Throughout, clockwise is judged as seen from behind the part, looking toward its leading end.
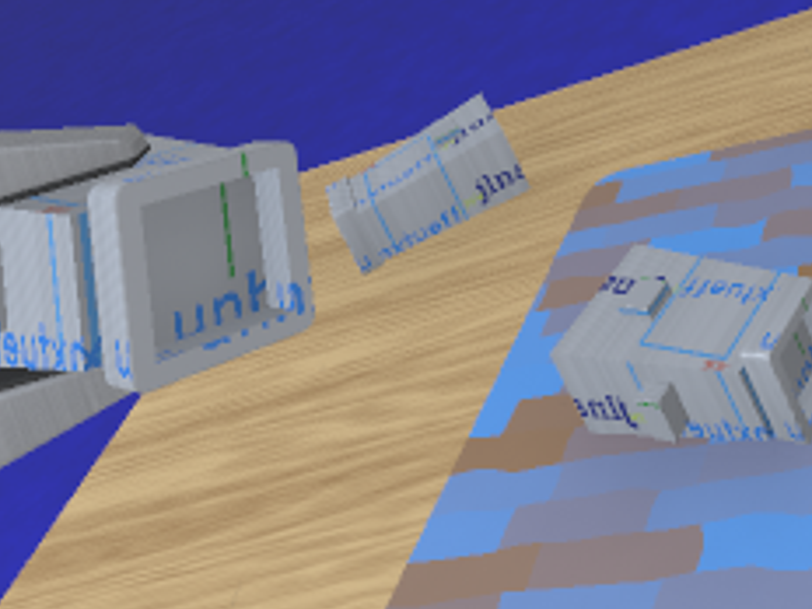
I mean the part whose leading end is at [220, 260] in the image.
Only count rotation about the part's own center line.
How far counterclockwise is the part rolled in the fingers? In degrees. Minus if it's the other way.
13.9
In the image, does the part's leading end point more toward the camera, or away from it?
toward
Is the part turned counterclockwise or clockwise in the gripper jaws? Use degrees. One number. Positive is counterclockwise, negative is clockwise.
13.9
